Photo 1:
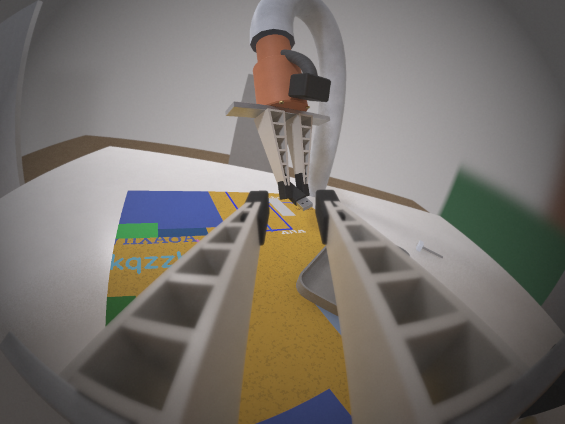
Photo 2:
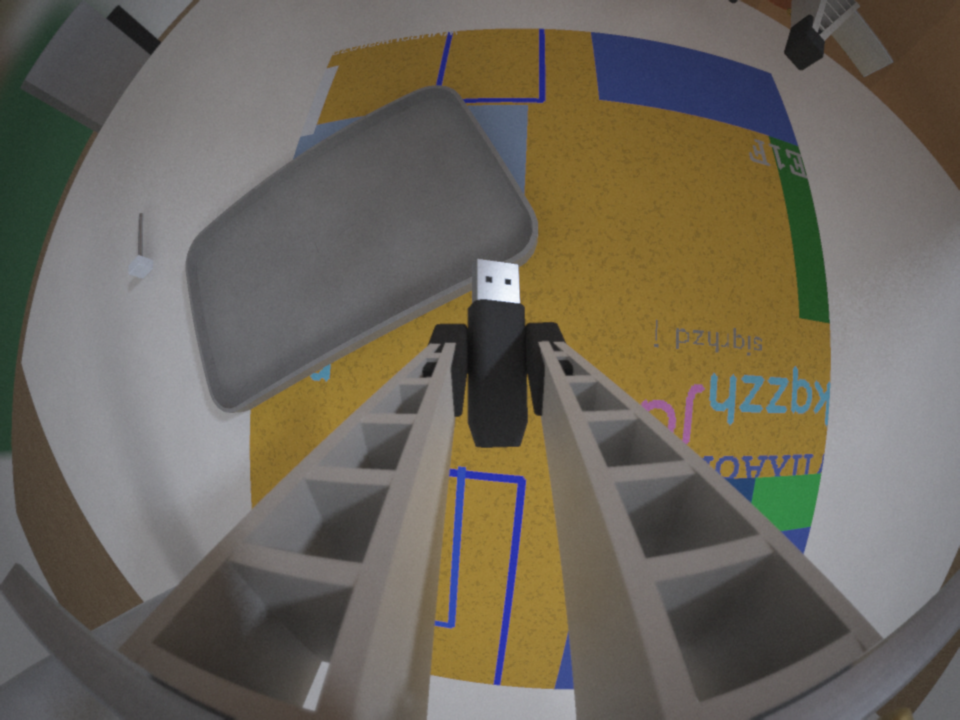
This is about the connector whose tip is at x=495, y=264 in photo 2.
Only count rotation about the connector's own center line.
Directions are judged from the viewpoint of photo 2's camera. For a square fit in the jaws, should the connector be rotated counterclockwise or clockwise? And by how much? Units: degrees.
counterclockwise, 20 degrees

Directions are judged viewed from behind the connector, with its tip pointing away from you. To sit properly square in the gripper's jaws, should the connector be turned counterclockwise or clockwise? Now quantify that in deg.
counterclockwise, 20 degrees

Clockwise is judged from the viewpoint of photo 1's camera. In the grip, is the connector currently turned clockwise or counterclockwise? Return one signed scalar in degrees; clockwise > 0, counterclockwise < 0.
-20

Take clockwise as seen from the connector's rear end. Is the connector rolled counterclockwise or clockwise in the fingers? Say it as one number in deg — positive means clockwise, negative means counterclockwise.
+20
